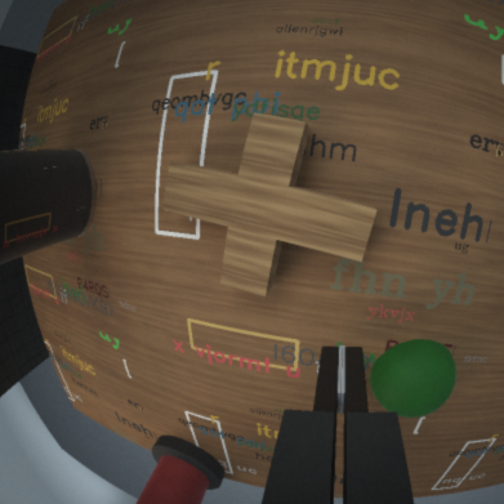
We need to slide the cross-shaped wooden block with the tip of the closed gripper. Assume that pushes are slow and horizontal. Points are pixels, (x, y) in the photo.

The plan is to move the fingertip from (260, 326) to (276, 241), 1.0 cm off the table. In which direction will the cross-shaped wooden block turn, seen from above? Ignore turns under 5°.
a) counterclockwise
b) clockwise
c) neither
a
